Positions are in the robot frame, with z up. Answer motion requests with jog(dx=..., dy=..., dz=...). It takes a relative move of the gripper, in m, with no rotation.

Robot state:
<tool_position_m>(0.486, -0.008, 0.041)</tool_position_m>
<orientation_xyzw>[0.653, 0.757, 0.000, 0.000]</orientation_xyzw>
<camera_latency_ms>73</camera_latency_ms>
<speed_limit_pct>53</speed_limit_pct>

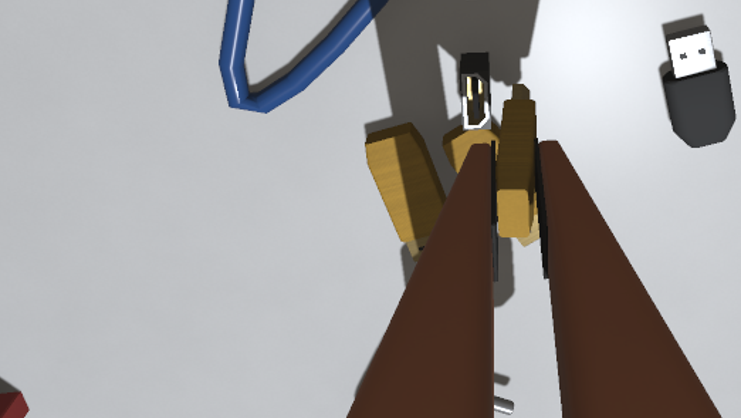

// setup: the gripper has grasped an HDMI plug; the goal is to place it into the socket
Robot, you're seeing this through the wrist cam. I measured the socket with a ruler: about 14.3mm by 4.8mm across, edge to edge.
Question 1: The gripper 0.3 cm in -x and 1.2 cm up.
jog(dx=-0.003, dy=0.000, dz=0.012)
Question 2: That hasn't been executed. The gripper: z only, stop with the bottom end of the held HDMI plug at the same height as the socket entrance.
jog(dx=0.000, dy=0.000, dz=-0.002)
